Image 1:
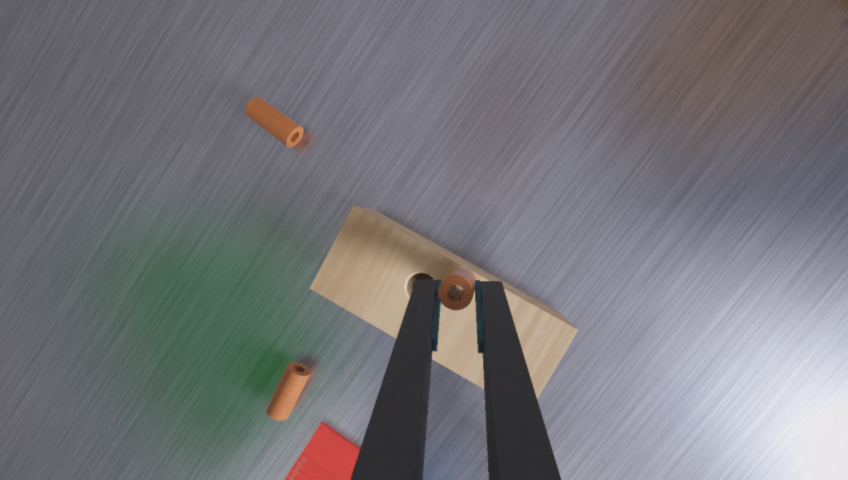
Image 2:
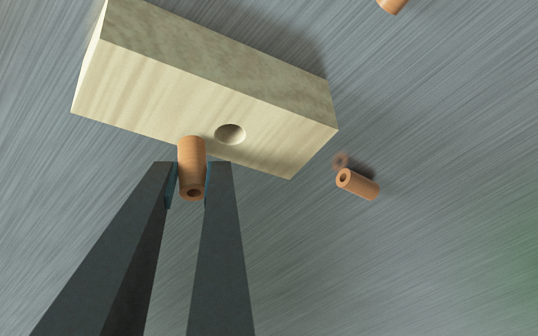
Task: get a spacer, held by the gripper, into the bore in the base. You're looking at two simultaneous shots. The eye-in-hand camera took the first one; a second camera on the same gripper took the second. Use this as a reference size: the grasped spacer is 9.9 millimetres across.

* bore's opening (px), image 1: [421, 287]
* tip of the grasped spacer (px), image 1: [461, 282]
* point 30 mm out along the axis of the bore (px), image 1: [407, 305]
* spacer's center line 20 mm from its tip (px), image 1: [456, 292]
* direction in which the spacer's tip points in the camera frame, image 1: [0.16, -0.03, 0.99]
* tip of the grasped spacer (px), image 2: [191, 144]
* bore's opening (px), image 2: [229, 134]
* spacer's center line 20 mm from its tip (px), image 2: [193, 189]
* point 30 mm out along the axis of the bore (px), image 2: [232, 203]
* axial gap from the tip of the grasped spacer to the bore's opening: 1.9 mm
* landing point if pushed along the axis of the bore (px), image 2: [191, 140]
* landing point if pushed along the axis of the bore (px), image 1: [461, 281]

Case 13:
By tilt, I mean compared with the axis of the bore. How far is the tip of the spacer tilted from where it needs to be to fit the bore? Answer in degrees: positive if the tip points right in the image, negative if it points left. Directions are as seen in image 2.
-3°

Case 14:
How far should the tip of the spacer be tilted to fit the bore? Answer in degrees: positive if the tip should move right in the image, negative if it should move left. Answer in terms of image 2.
+3°

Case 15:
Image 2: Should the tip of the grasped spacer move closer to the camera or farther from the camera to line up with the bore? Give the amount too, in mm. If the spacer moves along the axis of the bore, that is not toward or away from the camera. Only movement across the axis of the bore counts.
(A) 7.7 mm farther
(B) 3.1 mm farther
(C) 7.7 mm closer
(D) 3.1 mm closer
D

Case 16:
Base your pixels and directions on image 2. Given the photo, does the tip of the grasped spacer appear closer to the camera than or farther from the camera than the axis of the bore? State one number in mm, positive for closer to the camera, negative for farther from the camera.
-3.1

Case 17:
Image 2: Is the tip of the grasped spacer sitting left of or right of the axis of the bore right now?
left

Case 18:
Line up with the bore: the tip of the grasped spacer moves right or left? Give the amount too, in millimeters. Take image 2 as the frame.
right, 13.8 mm

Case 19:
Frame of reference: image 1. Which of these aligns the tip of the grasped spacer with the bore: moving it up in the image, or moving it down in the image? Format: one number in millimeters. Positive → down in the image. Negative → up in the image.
2.4

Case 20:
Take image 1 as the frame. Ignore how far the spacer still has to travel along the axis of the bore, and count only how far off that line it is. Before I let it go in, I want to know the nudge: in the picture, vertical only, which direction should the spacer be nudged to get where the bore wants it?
Down

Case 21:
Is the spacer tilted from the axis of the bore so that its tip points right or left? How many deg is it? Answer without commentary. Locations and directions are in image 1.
right, 3 degrees
